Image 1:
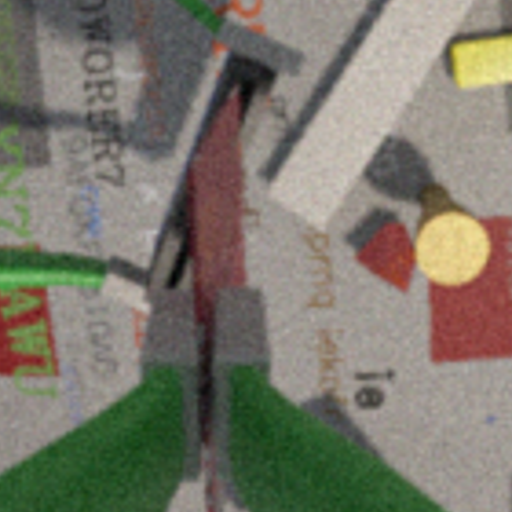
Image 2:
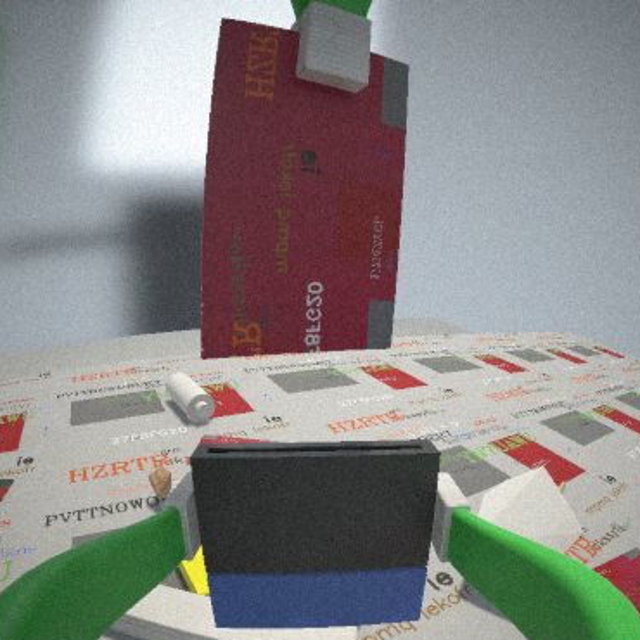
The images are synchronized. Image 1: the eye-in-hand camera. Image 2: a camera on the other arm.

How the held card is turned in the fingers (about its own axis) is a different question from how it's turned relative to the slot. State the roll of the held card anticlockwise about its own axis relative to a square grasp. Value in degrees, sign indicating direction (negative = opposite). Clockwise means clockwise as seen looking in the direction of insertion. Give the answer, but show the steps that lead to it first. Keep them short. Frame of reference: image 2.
Across its tip, its midline runs from [207, 359] to [385, 348]
Square in the fingers, that would run from [206, 358] to [387, 349]
So it's rolled about 1° anticlockwise
=> 1
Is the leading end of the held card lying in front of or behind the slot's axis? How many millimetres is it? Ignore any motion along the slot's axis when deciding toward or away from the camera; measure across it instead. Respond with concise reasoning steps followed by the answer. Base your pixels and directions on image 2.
Tip at [304, 352], slot at [315, 448]
Gap along the axis ≈ 24.2 mm
Pushed straight in, it lands at [305, 441]
Its miss has a component of 8.0 px away from the viewer
Scale that way ≈ 1.27 px/mm
Offset = 8.0 / 1.27 = 6.3 mm
=> Behind, 6.3 mm
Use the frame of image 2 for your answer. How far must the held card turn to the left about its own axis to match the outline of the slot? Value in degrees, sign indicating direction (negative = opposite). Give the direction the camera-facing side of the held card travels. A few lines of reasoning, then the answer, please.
Across its tip, its midline runs from [207, 359] to [385, 348]
Matched to the slot, that would run from [207, 350] to [401, 357]
So it's rolled about 24° to the right
=> 24
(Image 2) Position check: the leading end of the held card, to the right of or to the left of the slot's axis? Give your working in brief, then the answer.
Tip at [304, 352], slot at [315, 448]
Gap along the axis ≈ 24.2 mm
Pushed straight in, it lands at [305, 441]
Its miss has a component of 10.1 px to the left
Scale that way ≈ 3.76 px/mm
Offset = 10.1 / 3.76 = 2.7 mm
=> Left
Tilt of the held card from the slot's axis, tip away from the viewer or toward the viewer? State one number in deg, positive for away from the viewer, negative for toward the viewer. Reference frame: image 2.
5
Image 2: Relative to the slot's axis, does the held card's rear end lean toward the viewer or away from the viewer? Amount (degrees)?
Toward, 5 deg
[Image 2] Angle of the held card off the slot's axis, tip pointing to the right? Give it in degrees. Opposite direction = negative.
-3
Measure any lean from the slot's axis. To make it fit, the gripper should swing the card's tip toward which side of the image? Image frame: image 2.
Right
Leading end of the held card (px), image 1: [241, 213]
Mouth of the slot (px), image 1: [209, 190]
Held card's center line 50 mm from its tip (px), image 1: [223, 289]
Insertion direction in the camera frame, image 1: [-0.01, -0.16, 0.99]
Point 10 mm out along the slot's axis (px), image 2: [315, 411]
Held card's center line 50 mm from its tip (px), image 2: [314, 159]
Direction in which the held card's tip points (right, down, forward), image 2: [-0.06, 0.94, 0.35]
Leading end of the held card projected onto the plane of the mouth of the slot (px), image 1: [237, 189]
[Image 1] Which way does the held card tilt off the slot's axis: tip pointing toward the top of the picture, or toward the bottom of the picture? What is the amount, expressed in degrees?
Up, 1 deg
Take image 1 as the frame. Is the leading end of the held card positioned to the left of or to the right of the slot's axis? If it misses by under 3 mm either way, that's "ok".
Right
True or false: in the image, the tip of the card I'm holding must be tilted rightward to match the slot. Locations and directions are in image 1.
False
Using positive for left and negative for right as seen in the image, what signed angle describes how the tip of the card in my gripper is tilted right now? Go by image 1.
-5°
